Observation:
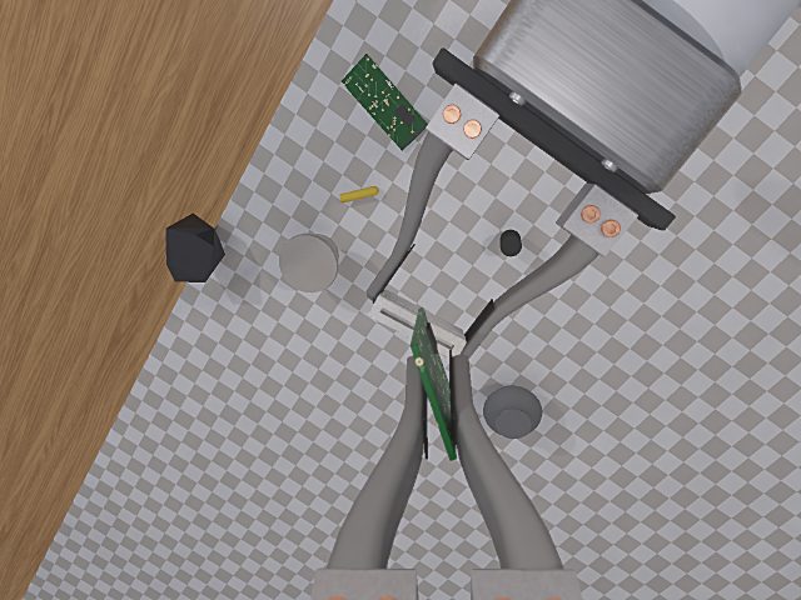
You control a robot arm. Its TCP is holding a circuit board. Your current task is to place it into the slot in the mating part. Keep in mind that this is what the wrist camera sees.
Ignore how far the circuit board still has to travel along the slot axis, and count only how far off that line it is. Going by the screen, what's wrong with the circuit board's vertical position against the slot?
It's low

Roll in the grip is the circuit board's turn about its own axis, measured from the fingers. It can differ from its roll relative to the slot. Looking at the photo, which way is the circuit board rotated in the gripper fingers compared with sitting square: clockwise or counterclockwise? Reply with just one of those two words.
counterclockwise

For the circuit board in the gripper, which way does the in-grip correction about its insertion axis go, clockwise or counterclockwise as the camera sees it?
clockwise

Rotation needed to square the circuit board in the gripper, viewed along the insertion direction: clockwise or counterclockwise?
Clockwise

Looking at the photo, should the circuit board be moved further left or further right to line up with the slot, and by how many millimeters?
Further left, 5.7 mm

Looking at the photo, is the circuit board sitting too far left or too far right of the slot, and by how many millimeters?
Too far right, 5.7 mm

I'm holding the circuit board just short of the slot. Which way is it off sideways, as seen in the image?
Right.

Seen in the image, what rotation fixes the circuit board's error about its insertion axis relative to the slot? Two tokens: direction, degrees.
anticlockwise 43

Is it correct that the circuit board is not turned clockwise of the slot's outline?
No

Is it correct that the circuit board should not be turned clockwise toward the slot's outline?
Yes
